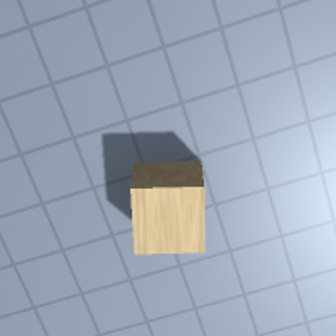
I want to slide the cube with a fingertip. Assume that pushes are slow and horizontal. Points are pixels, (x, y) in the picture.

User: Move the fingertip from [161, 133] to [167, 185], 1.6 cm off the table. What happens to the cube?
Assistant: It slides along with almost no turn.
